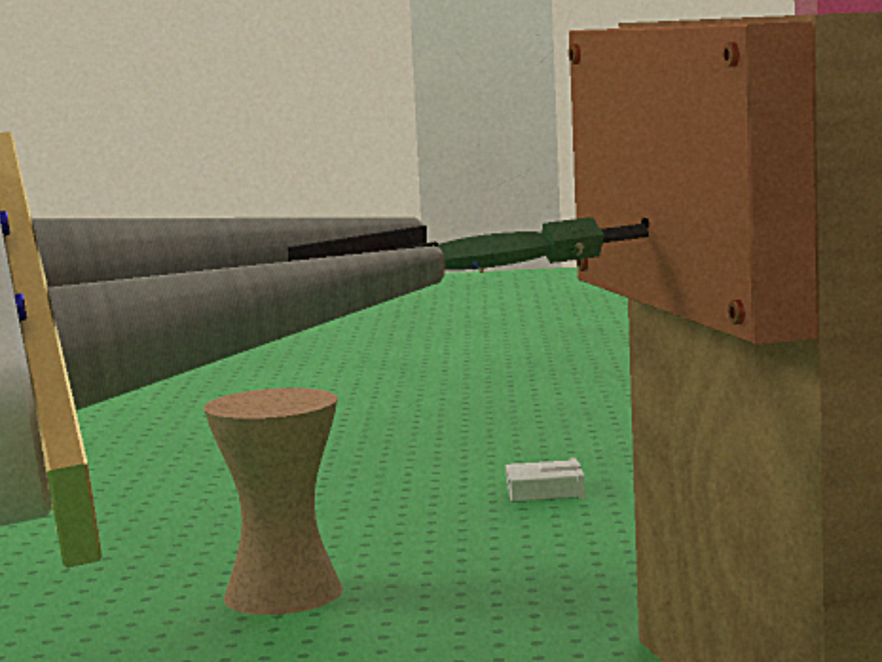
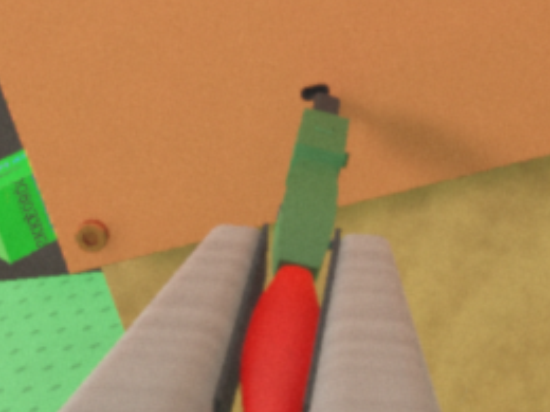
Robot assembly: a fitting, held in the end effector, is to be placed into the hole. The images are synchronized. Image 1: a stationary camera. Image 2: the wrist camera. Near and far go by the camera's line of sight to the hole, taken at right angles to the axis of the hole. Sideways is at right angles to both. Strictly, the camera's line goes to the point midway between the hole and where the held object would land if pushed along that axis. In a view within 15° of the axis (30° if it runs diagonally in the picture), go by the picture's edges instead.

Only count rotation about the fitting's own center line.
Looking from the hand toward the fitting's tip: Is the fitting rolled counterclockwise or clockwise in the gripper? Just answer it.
clockwise
